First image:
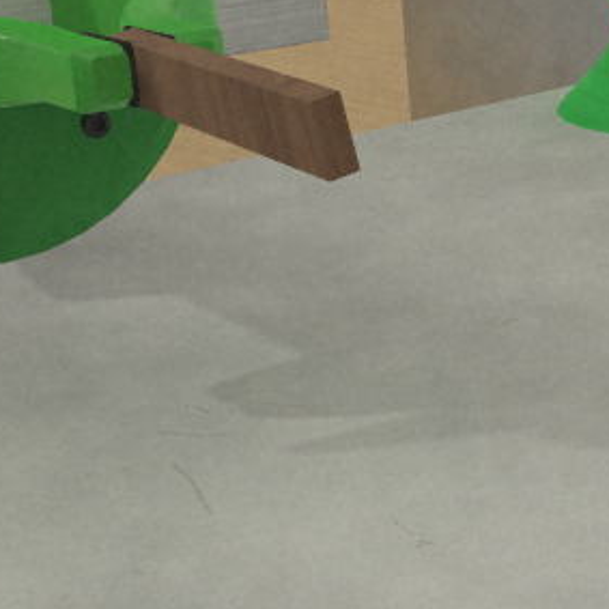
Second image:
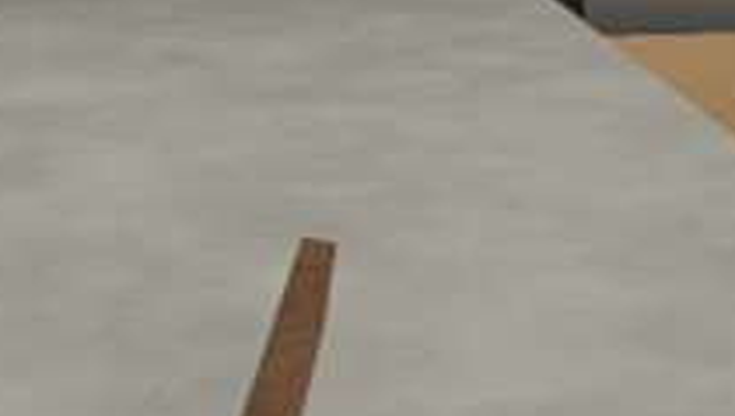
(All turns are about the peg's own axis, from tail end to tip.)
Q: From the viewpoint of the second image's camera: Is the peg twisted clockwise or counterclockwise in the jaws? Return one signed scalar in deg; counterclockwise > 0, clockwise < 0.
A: -10
